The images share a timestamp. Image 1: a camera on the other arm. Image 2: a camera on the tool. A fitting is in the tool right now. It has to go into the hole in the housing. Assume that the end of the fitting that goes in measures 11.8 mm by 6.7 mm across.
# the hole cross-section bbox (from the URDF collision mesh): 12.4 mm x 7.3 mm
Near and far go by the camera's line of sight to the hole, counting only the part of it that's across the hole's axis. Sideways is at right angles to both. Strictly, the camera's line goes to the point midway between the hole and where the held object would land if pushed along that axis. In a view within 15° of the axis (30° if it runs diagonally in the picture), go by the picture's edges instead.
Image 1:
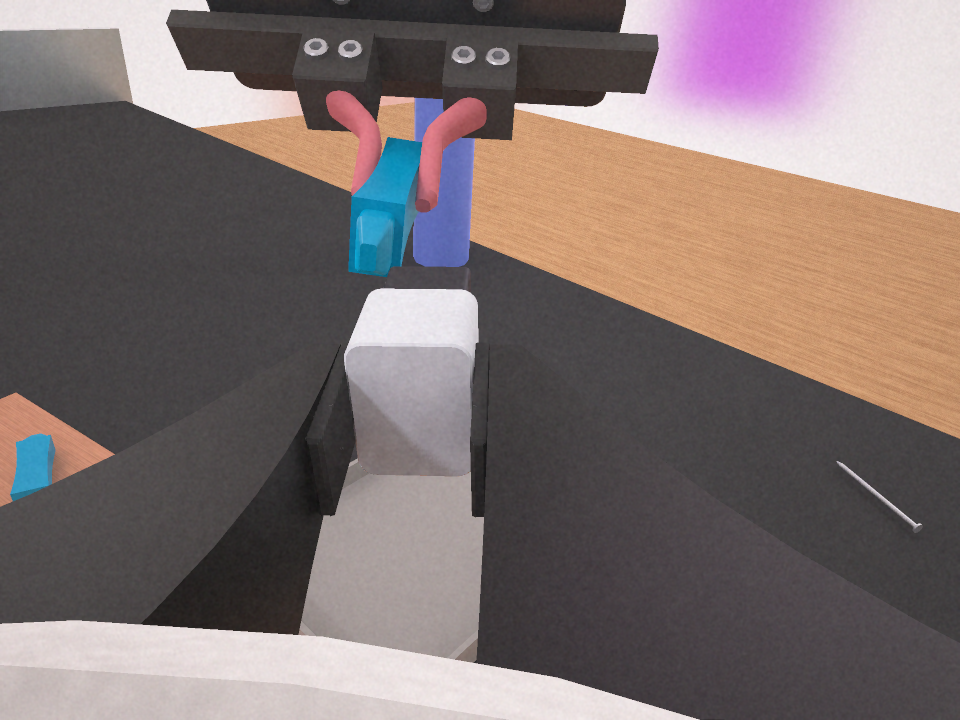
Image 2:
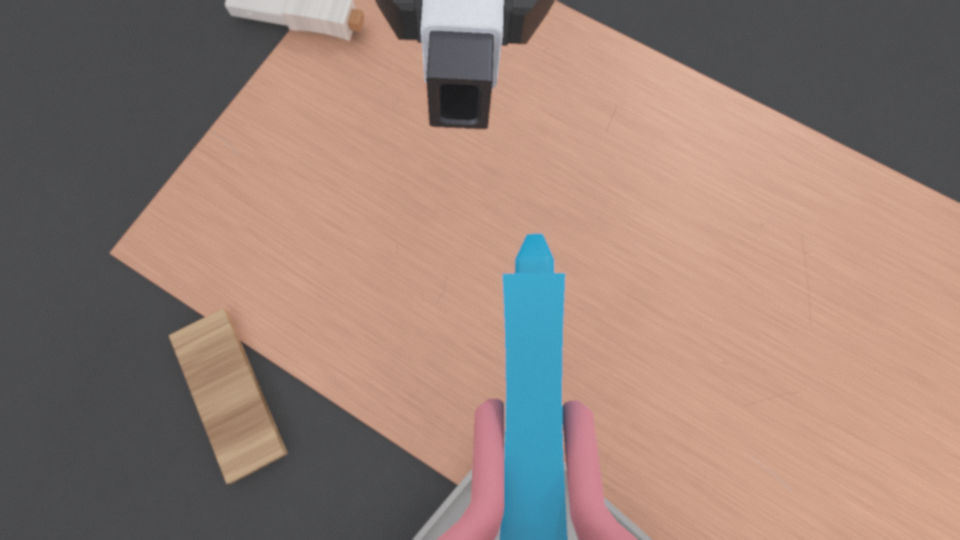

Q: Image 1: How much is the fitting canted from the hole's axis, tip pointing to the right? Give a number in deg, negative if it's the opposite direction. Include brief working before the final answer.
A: Tip at (367, 257)
50 mm back along its center line: (404, 175)
If it were straight, that would be at (405, 174)
The difference has a component of 0.9 px to the left
At about 4.13 px/mm, that's 0.9 / 4.13 = 0.2 mm
Its tail end leans asin(0.2 / 50) = 0° that way
Final answer: 0

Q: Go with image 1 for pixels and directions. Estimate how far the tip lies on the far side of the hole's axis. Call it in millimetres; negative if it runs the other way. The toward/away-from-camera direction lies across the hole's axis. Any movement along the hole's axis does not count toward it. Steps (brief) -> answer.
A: Image 1: tip at (367, 257), hole at (432, 318)
Image 2: tip at (535, 239), hole at (459, 105)
Let g be the gap along the axis, d the offset away from image 1's camera, and s the offset to the right in image 1
s ≈ -13.2 mm
In image 1 it looks 8.4 mm out along the axis: 0.5 g - 0.86 d - 0.11 s = 8.4
In image 2 it looks 22.4 mm out along the axis: 0.85 g + 0.49 d + 0.2 s = 22.4
Solving: g = 25.6 mm, d = 6.8 mm
Final answer: +6.8

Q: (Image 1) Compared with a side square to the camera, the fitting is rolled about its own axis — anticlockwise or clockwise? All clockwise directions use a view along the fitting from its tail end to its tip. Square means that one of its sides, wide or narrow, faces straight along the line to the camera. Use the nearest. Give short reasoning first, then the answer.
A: Across its tip, its midline runs from (359, 256) to (376, 258)
Square to the camera, that would run from (360, 254) to (375, 261)
So it's rolled about 18° clockwise
Final answer: Clockwise

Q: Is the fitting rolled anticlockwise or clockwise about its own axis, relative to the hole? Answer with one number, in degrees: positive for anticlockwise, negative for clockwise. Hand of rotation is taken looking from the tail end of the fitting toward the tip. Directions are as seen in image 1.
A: +9

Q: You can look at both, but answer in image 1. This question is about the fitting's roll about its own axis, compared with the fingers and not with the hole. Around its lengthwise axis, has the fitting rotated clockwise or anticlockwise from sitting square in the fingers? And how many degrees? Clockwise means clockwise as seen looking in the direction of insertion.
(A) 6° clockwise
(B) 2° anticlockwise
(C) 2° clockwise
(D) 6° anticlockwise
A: D

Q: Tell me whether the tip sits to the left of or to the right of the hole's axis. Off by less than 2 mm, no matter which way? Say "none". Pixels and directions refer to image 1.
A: Left
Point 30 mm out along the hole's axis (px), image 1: (449, 240)
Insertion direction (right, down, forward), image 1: [-0.04, 0.53, -0.85]
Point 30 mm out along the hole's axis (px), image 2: (451, 256)
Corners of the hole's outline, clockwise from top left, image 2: (439, 85), (479, 87), (477, 123), (440, 121)
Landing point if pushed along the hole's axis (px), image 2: (535, 113)
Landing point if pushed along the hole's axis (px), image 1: (337, 326)

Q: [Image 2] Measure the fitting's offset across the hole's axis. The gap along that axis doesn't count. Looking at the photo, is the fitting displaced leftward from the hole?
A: No

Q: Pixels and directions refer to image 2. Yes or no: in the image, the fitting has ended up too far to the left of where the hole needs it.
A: No
